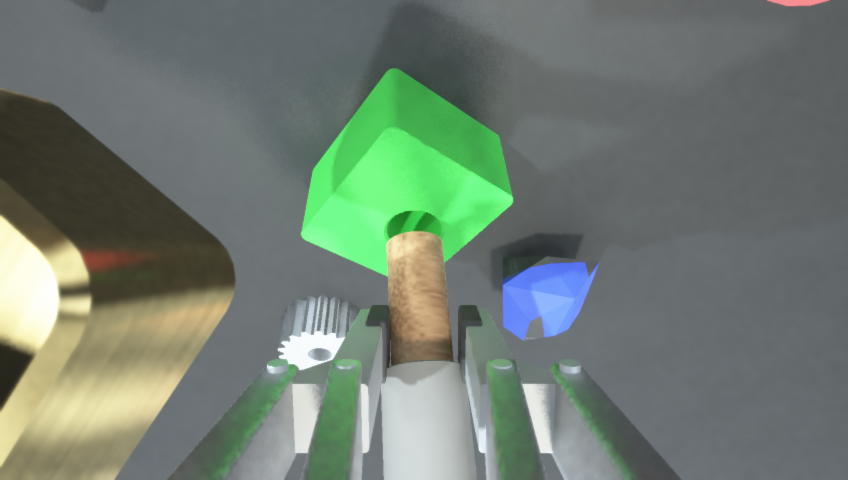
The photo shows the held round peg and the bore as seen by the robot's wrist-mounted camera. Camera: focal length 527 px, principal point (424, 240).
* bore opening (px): (414, 232)
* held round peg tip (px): (414, 244)
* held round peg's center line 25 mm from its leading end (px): (419, 313)
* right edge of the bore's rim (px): (441, 231)
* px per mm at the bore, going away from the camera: 2.0
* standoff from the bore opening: 9 mm
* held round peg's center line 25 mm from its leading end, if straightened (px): (415, 303)
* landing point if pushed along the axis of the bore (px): (413, 226)

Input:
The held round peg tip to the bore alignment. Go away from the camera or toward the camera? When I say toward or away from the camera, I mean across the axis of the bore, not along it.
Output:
away

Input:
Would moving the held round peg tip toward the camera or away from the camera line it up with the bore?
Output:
away

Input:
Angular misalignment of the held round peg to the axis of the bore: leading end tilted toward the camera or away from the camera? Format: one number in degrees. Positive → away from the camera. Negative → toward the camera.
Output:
-16

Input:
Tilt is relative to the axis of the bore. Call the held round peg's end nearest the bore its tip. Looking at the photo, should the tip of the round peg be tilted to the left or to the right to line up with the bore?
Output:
To the right.

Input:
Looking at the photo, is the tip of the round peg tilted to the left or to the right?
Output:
To the left.
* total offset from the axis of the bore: 3 mm
